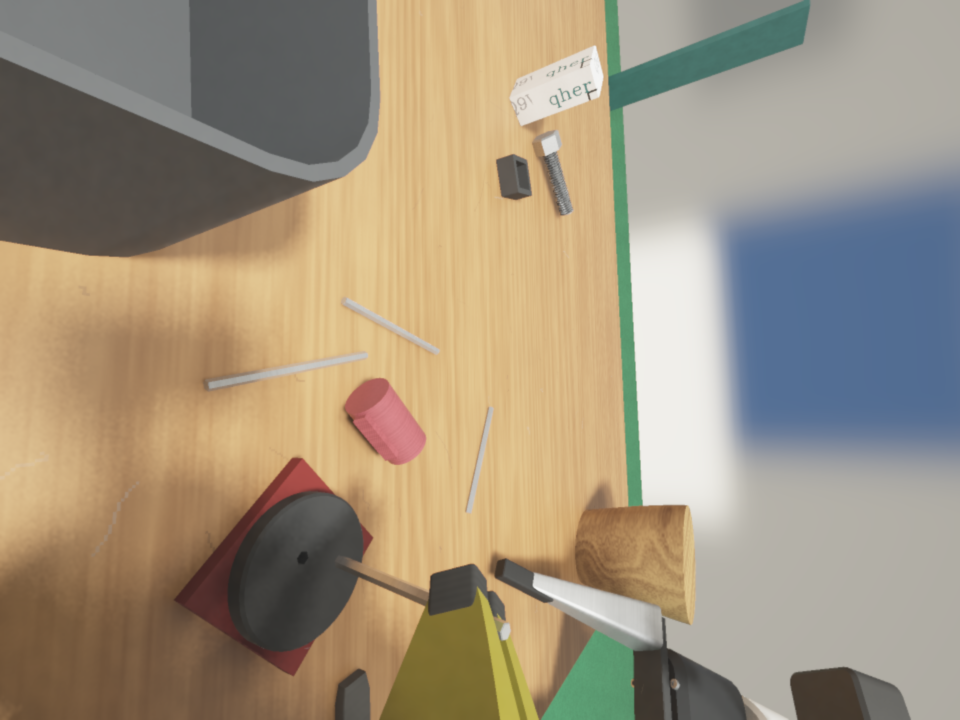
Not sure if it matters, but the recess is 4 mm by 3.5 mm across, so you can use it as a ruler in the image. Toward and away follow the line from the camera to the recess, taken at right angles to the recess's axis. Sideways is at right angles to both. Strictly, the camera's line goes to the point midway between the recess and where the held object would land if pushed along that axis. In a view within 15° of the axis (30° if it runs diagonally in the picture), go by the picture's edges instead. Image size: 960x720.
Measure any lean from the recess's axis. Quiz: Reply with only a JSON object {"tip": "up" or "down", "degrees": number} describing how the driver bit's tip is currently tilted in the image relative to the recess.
{"tip": "up", "degrees": 4.7}

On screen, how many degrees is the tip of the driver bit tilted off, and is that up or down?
4.7°, up

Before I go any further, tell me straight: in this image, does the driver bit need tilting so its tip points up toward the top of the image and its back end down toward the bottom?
No

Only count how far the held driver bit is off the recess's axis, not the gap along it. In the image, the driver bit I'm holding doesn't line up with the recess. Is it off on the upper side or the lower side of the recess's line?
upper

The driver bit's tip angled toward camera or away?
away

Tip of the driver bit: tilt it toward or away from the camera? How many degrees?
Toward, 8.8°

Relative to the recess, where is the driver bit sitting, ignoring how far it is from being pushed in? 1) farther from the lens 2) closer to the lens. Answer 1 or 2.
1
